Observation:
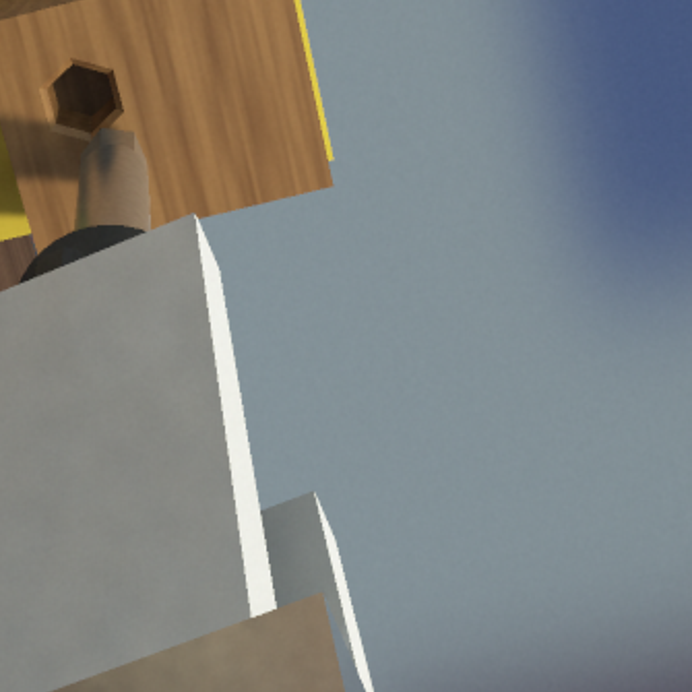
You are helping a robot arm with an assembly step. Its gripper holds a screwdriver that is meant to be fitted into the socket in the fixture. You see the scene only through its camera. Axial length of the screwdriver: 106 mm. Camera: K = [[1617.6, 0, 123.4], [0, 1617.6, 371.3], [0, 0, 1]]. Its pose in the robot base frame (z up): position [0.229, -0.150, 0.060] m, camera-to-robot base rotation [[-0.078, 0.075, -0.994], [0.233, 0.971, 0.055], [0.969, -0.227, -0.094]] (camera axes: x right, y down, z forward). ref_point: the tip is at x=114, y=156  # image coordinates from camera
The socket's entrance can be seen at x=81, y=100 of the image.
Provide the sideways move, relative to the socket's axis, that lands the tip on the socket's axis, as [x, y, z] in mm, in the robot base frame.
[2.5, -7.3, -2.2]
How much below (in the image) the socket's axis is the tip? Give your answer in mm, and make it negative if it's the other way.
+7.0
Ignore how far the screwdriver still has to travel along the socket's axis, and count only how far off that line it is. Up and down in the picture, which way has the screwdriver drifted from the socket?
Down
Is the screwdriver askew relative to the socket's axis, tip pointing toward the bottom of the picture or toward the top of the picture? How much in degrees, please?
0°
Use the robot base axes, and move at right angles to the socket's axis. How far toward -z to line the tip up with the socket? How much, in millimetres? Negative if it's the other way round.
+2.2
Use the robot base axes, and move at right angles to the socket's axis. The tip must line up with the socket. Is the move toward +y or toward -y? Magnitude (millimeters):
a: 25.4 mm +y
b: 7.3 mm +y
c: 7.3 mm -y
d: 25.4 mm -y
c
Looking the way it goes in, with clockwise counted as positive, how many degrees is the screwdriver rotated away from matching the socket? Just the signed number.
-9
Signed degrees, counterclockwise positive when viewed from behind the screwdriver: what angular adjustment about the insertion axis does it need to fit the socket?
-9
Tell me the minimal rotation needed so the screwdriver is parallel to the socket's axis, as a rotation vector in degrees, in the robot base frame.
[0, 0, 0]
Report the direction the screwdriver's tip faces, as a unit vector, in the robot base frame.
[-0.95, -0.32, 0.00]
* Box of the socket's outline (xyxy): [47, 66, 115, 133]
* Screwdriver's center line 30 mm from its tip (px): x=112, y=227
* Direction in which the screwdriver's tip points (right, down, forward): [0.00, -0.38, 0.92]
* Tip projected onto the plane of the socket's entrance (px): x=114, y=154
